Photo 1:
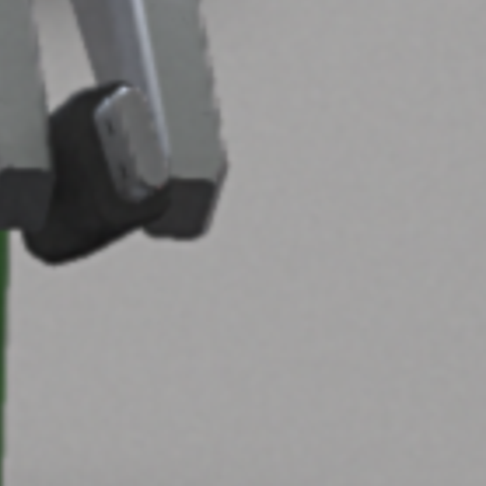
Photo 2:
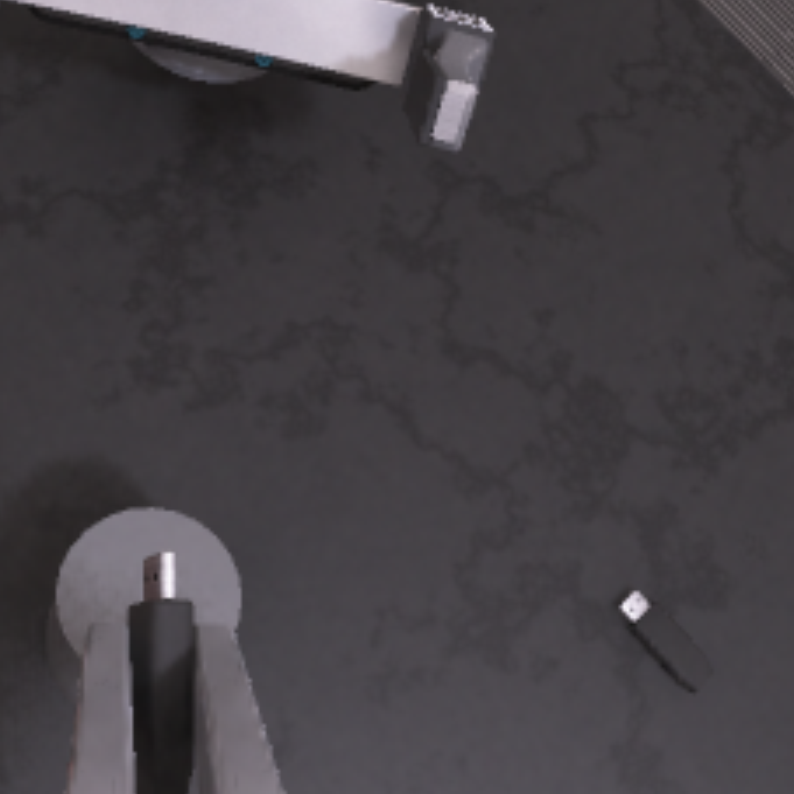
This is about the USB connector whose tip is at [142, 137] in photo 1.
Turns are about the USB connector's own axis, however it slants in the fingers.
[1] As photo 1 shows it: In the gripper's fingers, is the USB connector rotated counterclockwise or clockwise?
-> counterclockwise
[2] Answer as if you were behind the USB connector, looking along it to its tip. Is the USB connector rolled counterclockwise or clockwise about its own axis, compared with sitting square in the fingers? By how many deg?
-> clockwise, 19°
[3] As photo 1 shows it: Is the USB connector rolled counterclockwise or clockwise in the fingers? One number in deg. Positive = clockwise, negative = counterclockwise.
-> -19
